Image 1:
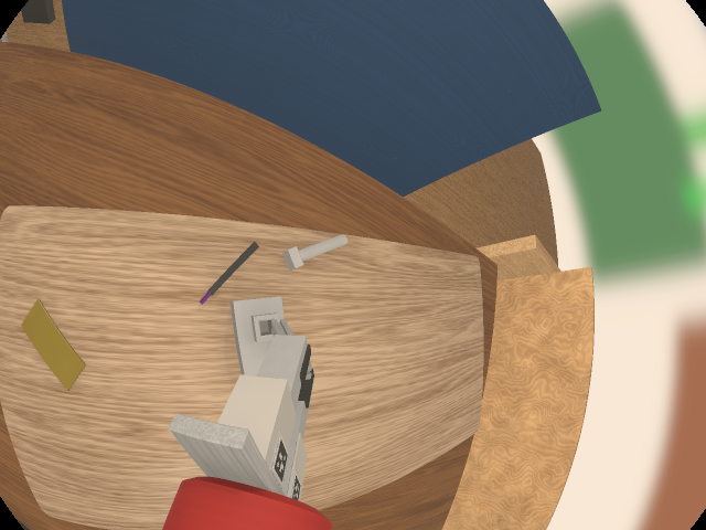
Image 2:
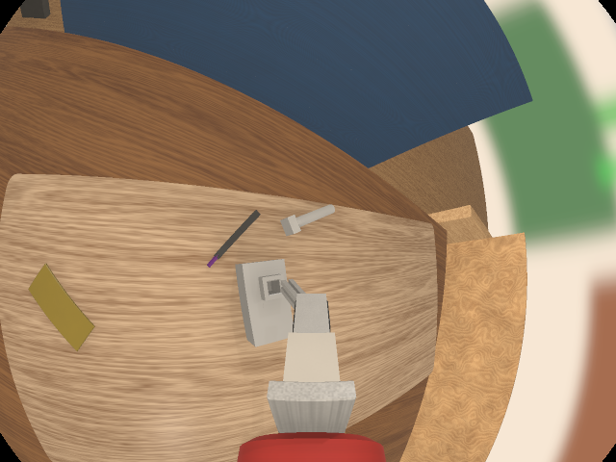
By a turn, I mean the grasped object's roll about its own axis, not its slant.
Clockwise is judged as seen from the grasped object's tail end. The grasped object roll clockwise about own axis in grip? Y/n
yes
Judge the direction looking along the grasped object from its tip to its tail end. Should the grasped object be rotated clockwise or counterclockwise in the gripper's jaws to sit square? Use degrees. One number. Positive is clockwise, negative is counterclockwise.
+9
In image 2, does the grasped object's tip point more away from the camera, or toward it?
away
